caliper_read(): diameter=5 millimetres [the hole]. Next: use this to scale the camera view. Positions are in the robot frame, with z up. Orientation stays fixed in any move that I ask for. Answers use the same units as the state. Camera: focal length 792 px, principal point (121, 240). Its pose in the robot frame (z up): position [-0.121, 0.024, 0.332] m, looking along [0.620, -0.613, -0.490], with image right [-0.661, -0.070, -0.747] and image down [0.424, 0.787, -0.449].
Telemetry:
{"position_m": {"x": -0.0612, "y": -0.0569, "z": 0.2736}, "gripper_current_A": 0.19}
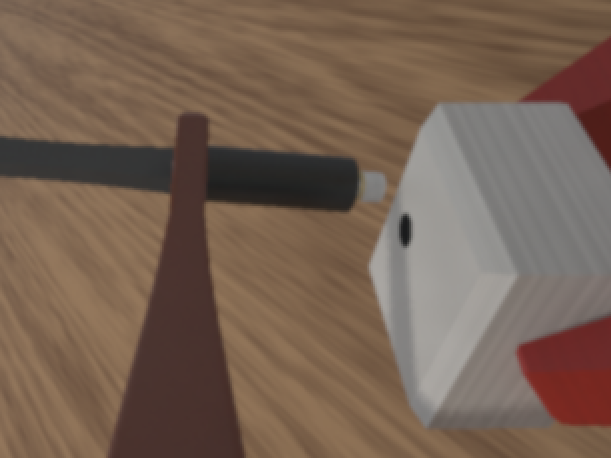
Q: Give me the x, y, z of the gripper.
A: {"x": -0.0612, "y": -0.0569, "z": 0.2736}

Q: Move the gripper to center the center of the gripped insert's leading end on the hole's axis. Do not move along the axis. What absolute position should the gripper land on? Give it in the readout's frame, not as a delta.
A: {"x": -0.0613, "y": -0.0493, "z": 0.2729}

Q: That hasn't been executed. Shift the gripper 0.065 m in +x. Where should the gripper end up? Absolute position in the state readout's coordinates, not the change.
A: {"x": 0.0038, "y": -0.0569, "z": 0.2736}
